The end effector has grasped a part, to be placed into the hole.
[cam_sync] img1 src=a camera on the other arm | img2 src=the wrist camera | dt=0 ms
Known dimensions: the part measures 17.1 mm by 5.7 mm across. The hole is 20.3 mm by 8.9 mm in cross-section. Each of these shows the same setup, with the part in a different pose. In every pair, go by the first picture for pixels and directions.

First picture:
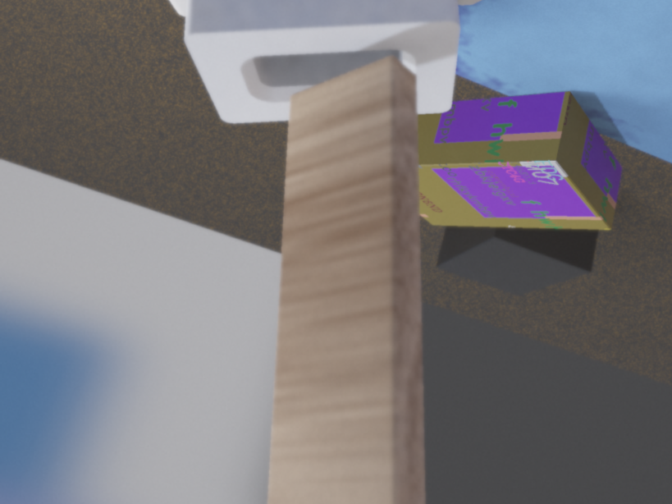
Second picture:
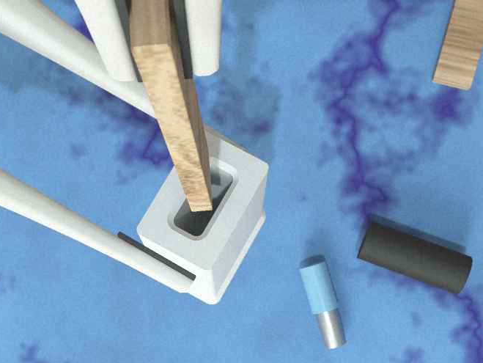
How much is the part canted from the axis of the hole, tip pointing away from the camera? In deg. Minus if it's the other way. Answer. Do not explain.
1.1
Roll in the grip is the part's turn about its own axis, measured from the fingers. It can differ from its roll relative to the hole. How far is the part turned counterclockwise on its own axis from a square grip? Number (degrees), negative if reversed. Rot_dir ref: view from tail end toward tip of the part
0.0
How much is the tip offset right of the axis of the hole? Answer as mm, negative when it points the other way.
2.9
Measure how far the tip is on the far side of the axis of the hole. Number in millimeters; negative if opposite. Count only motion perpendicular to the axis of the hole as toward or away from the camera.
-2.8
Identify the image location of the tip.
x=352, y=83
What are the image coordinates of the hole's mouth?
x=330, y=77
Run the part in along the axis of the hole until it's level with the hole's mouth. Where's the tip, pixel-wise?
x=351, y=65
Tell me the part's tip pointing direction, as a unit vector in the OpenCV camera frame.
[-0.01, -0.92, 0.38]

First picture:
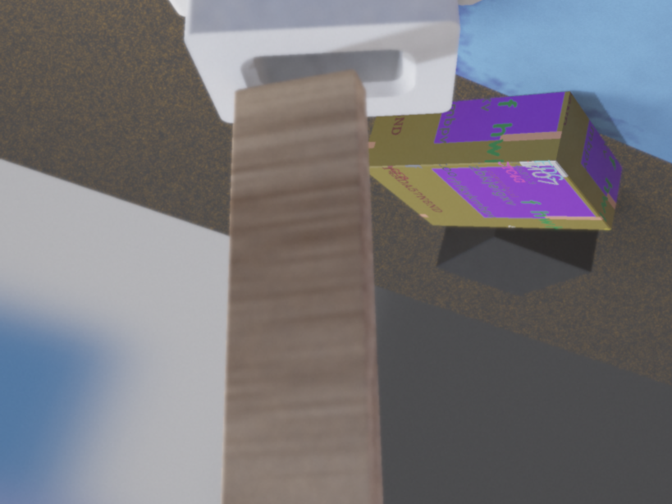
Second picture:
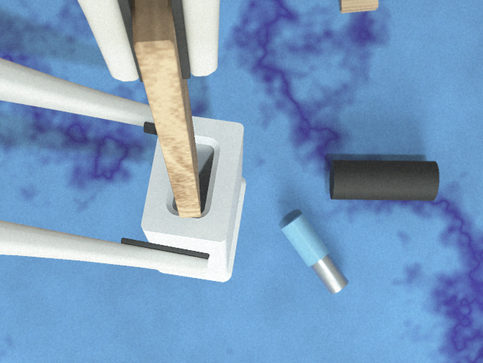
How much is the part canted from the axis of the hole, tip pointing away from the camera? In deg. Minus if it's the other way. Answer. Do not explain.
0.0
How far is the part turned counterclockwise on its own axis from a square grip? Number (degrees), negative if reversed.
-0.2
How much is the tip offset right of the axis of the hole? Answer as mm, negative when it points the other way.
-4.0
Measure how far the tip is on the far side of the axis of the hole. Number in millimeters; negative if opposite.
0.0
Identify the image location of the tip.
x=300, y=87
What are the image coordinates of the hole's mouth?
x=330, y=77
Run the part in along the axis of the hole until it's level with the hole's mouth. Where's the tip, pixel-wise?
x=300, y=77
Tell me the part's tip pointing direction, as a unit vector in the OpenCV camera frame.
[-0.05, -0.93, 0.36]

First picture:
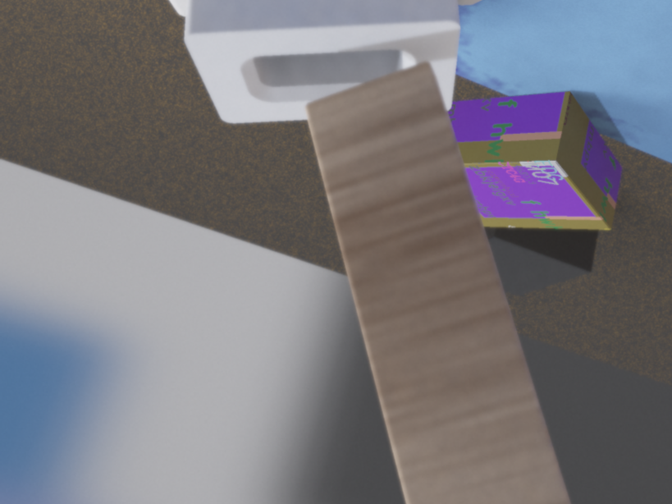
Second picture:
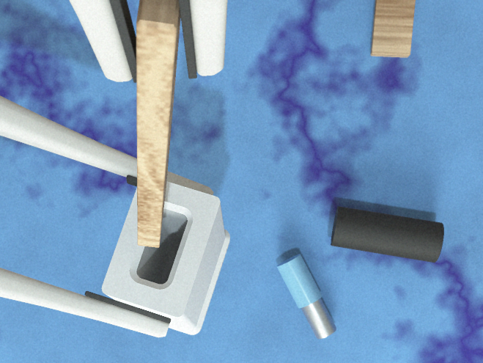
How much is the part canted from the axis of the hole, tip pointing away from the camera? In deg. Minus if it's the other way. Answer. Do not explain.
-4.7
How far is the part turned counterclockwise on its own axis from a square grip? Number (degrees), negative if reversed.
-8.2
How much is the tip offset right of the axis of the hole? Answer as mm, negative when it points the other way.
5.3
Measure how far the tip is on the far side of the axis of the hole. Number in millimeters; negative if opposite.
-4.2
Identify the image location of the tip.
x=370, y=88
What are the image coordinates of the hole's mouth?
x=330, y=77
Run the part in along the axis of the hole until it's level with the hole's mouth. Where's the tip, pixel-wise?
x=369, y=59
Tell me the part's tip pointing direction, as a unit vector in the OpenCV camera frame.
[-0.26, -0.93, 0.27]

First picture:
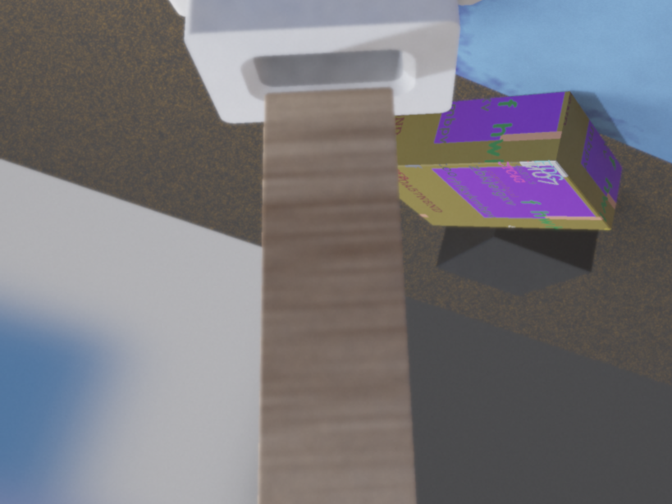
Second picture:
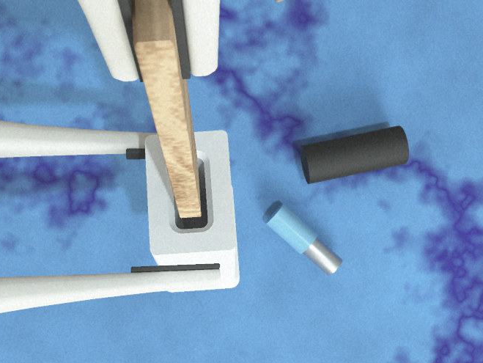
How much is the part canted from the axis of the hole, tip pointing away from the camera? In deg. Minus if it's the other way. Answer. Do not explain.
0.0
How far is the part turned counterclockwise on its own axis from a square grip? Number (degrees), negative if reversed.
0.0
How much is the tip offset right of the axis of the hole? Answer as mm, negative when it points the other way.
0.0
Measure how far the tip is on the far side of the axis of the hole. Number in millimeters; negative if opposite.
0.0
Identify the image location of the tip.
x=330, y=98
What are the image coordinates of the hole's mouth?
x=330, y=77
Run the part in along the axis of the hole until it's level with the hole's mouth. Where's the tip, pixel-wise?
x=330, y=77
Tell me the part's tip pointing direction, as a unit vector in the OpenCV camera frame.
[-0.05, -0.93, 0.36]

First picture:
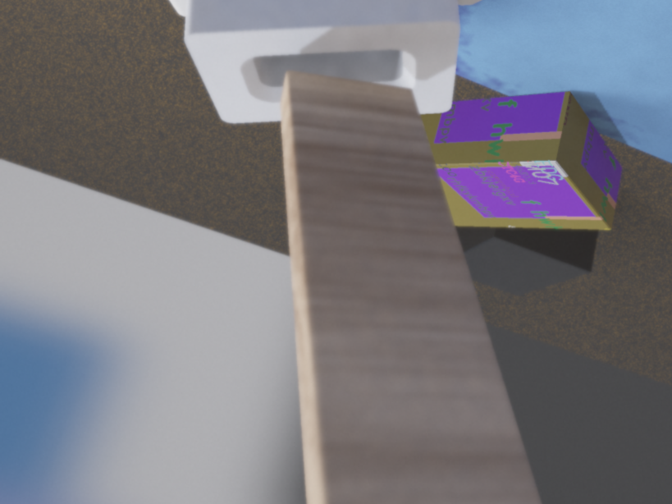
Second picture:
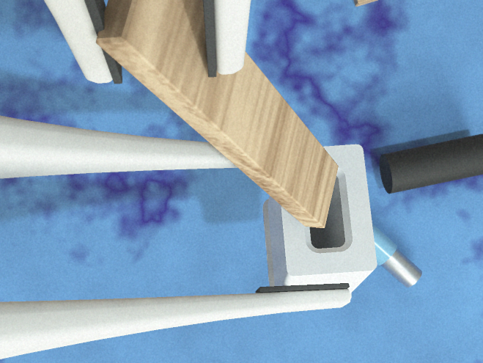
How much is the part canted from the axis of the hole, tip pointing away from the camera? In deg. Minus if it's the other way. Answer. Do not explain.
27.0
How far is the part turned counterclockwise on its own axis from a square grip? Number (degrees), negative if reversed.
-20.0
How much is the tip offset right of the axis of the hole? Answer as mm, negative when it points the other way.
2.2
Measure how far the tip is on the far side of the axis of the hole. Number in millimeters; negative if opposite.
-1.4
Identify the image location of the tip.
x=346, y=95
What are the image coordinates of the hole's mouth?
x=330, y=77
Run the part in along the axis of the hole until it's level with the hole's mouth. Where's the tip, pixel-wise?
x=345, y=71
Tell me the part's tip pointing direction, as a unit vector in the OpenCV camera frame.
[-0.15, -0.66, 0.74]
